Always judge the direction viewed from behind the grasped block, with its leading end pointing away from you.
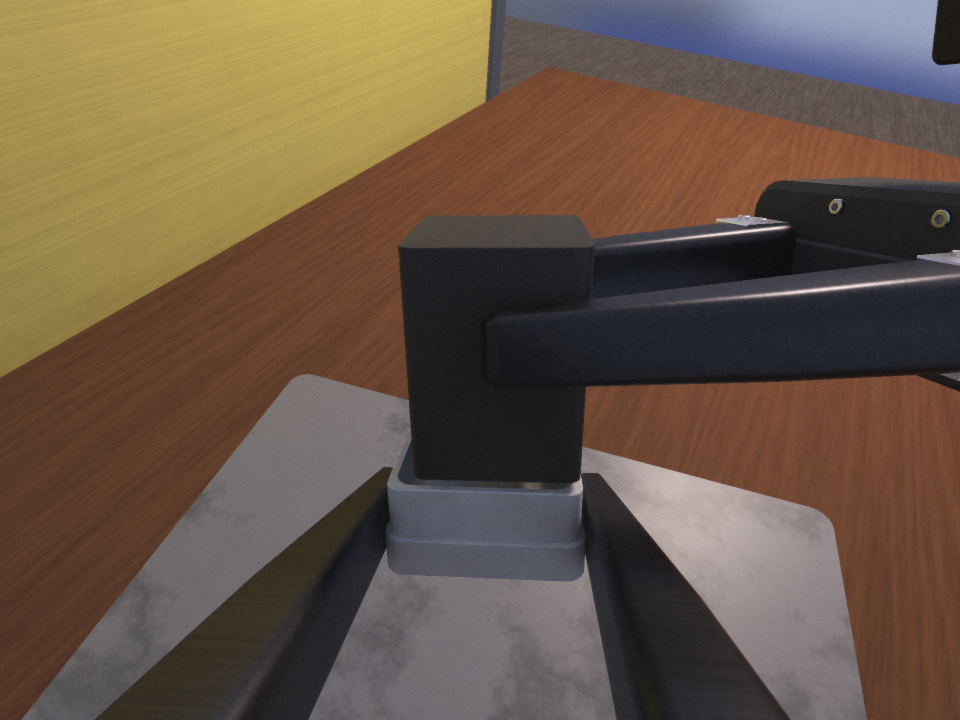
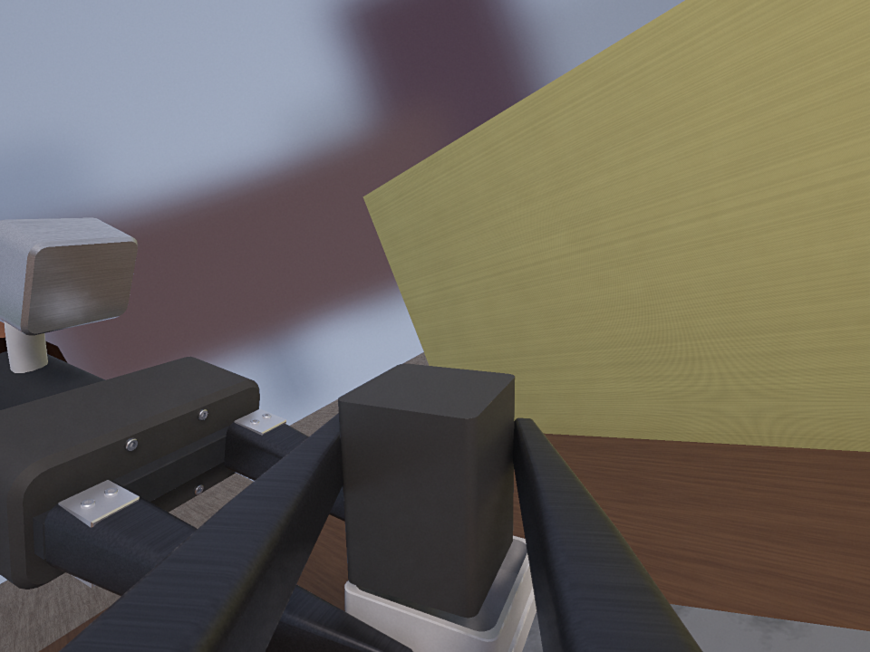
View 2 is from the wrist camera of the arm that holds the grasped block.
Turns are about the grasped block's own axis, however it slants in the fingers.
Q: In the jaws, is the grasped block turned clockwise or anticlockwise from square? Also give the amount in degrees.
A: Clockwise, 19.4°
